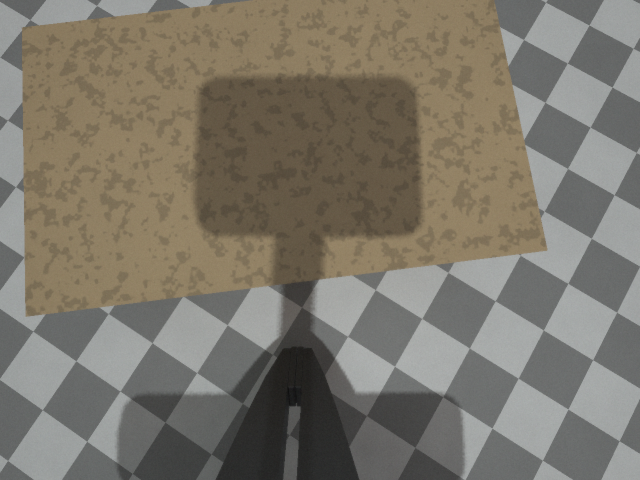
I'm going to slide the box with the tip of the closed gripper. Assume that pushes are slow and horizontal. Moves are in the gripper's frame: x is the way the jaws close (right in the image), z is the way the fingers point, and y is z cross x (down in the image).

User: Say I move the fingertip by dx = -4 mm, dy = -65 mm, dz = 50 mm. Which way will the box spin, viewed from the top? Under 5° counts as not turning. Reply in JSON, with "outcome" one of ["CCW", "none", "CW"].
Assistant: {"outcome": "none"}

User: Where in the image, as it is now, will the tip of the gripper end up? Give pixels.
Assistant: [290, 167]

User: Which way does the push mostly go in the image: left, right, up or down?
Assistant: up

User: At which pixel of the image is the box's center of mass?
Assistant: [282, 165]
